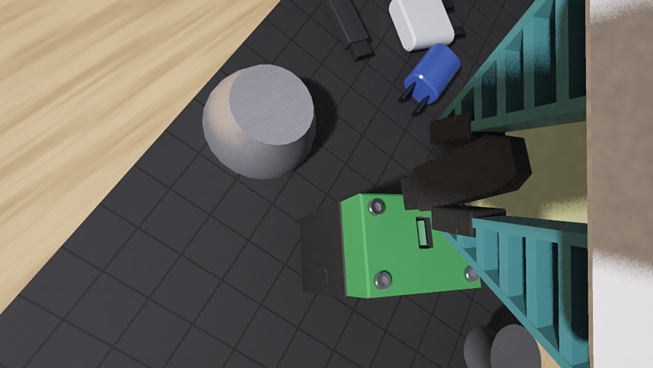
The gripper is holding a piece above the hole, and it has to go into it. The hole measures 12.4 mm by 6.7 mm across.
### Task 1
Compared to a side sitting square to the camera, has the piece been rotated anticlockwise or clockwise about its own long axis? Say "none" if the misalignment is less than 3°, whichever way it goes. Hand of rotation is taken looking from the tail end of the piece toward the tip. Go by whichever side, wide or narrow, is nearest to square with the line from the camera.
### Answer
clockwise
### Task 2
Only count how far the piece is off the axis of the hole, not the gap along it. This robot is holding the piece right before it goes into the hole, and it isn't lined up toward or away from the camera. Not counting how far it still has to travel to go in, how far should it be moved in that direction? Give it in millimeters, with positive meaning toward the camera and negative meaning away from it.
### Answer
-4.9 mm
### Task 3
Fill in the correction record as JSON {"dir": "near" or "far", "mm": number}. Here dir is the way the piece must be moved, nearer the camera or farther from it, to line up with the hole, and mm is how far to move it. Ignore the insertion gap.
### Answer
{"dir": "far", "mm": 4.9}
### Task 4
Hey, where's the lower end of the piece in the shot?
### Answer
(408, 194)
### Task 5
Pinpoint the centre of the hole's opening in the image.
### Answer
(424, 232)
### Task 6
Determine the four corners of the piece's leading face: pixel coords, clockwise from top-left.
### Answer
(399, 179), (413, 179), (418, 209), (404, 210)
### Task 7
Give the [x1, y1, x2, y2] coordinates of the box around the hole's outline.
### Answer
[415, 216, 433, 249]
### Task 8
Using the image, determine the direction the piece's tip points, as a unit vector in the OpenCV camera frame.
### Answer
[-0.37, 0.22, 0.90]
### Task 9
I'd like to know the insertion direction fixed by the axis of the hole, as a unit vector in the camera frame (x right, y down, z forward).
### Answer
[-0.37, 0.22, 0.90]
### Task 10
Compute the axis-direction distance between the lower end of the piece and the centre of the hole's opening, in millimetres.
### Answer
3.7 mm
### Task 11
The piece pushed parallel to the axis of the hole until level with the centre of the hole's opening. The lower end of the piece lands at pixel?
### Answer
(403, 196)
